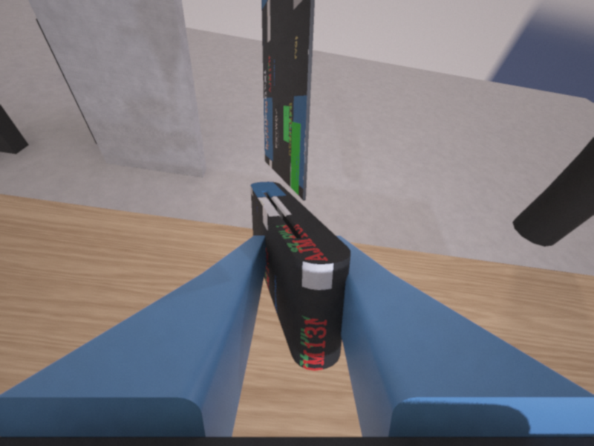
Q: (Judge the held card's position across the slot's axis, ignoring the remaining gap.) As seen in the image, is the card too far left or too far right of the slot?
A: Too far right
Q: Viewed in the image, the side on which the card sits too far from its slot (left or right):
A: Right
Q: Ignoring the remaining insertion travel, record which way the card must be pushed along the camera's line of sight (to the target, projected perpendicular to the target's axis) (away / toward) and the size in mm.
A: Away, 2.5 mm
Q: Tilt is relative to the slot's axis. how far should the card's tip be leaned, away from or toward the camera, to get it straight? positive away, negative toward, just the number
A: -3°
